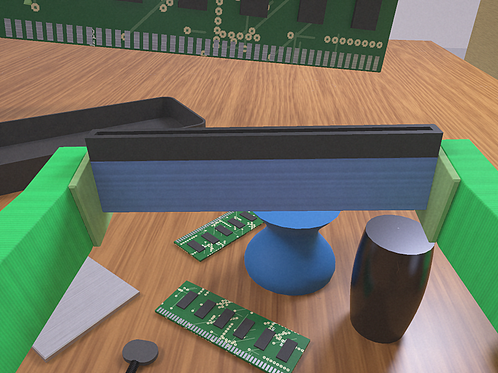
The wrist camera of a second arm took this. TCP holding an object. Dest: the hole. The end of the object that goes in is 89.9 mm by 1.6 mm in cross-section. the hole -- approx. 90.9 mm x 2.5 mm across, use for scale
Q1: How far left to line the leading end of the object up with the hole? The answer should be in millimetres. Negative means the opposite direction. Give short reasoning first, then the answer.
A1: Leading end at (210, 56), hole at (260, 130)
Gap along the axis ≈ 20.5 mm
Pushed straight in, it lands at (216, 136)
Its miss has a component of 44.5 px left
Scale that way ≈ 3.74 px/mm
Offset = 44.5 / 3.74 = 11.9 mm
So: -11.9
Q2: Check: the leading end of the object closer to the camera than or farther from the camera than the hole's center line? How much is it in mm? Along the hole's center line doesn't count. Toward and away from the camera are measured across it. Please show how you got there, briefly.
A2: Leading end at (210, 56), hole at (260, 130)
Gap along the axis ≈ 20.5 mm
Pushed straight in, it lands at (216, 136)
Its miss has a component of 3.7 px closer to the camera
Scale that way ≈ 1.42 px/mm
Offset = 3.7 / 1.42 = 2.6 mm
So: 2.6 mm closer
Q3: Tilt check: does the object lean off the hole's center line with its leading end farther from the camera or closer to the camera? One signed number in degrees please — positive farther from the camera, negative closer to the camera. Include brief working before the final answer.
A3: If it were straight, the object would be seen about 78° from end-on
It's seen about 83° from end-on
Its tail end leans 83 - 78 = 5° farther from the camera, so its leading end points closer to the camera
So: -5
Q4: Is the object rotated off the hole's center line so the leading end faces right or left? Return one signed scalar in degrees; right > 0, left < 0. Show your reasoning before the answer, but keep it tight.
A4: Leading end at (210, 56)
10 mm back along its center line: (214, 11)
If it were straight, that would be at (207, 11)
The difference has a component of 6.4 px right
At about 4.39 px/mm, that's 6.4 / 4.39 = 1.5 mm
Its tail end leans asin(1.5 / 10) = 9° that way, so its leading end points left
So: -9
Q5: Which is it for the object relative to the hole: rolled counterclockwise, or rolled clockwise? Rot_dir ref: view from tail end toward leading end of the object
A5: Counterclockwise
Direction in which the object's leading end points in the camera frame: [-0.11, 0.90, 0.41]
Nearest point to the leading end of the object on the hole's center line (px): (259, 52)
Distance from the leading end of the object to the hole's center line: 12.2 mm
